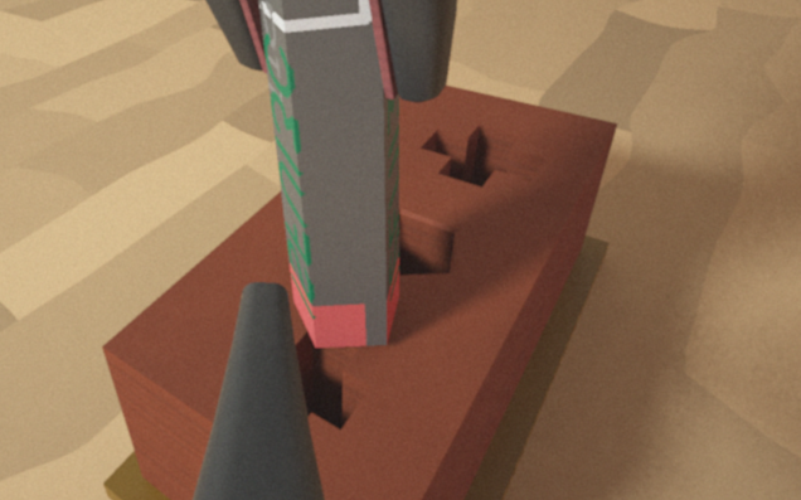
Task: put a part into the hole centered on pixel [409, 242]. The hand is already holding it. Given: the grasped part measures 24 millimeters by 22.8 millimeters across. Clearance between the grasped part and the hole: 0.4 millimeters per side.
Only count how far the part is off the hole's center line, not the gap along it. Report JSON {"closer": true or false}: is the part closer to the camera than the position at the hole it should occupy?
{"closer": true}

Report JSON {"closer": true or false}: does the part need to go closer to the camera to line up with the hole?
{"closer": false}

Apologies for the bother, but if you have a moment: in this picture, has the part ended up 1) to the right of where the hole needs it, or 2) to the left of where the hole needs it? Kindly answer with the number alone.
2

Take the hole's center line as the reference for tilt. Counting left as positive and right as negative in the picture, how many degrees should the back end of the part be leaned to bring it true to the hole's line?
-3°

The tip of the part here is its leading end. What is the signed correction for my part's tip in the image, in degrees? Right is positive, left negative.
-3°

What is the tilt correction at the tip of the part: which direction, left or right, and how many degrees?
Left, 3°

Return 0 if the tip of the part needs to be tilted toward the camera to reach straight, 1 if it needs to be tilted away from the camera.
1
